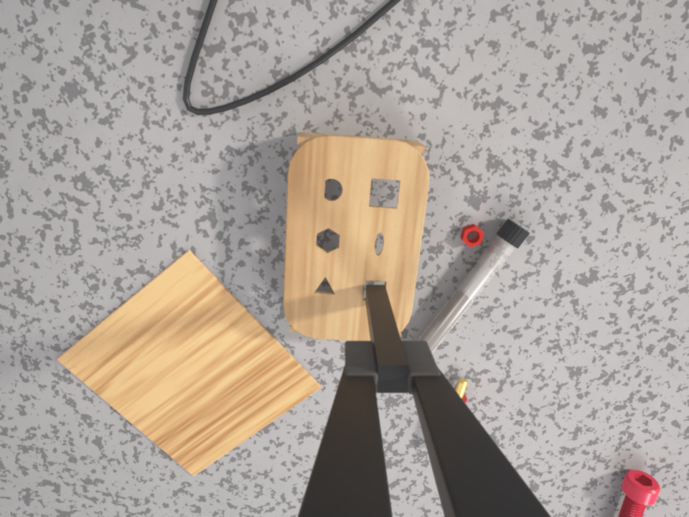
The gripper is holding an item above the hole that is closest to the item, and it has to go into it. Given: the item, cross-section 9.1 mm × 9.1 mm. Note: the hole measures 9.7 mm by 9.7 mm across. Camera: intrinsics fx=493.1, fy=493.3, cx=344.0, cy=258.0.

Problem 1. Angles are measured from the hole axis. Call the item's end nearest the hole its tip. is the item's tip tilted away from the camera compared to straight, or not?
yes

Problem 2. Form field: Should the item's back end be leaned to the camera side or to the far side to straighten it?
The back end should be leaned 8° to the far side.

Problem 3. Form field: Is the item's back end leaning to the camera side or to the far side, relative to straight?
The back end leans 8° to the camera side.
